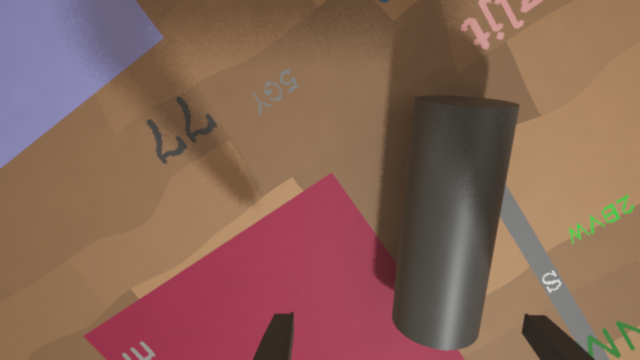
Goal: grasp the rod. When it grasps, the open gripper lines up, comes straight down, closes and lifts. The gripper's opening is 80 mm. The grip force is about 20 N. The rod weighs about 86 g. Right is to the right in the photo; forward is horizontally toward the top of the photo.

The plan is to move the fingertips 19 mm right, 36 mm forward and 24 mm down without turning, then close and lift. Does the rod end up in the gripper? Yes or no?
Yes
